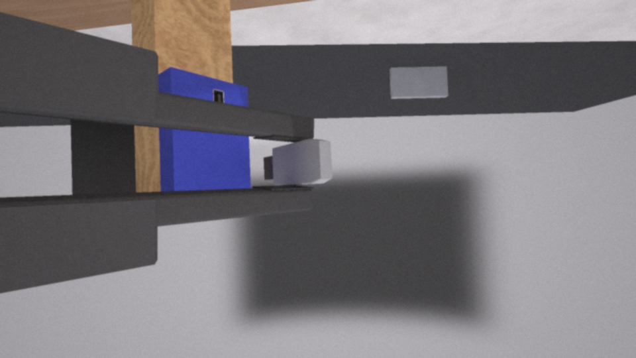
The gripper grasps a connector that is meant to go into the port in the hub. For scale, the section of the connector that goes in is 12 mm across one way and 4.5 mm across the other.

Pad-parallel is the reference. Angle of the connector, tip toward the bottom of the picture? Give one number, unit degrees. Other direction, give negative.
6

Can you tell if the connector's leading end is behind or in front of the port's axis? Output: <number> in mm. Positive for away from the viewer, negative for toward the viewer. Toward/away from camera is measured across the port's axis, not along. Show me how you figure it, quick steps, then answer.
Tip at (267, 168), port at (218, 103)
Gap along the axis ≈ 0.6 mm
Pushed straight in, it lands at (266, 168)
Its miss has a component of 30.5 px away from the viewer
Scale that way ≈ 1.62 px/mm
Offset = 30.5 / 1.62 = 18.8 mm
Answer: 18.8

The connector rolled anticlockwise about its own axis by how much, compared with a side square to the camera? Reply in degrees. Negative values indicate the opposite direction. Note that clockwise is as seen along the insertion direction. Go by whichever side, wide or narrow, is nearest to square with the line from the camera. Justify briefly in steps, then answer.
Across its tip, its midline runs from (266, 157) to (267, 179)
Square to the camera, that would run from (265, 157) to (269, 179)
So it's rolled about 8° clockwise
Answer: -8

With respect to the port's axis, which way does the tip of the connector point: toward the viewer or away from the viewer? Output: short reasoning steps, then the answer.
If it were straight, the connector would be seen about 41° from end-on
It's seen about 29° from end-on
Its rear end leans 41 - 29 = 12° toward the viewer, so its tip points away from the viewer
Answer: Away

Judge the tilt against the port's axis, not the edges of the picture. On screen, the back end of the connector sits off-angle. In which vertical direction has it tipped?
Up

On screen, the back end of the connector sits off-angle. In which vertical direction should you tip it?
Down
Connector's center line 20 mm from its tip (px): (287, 165)
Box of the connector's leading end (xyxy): [263, 157, 271, 180]
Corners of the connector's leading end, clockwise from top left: (263, 157), (270, 157), (271, 179), (264, 180)
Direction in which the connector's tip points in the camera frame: [-0.61, 0.05, 0.79]
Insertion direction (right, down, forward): [-0.76, 0.04, 0.64]
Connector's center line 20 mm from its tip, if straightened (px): (294, 166)
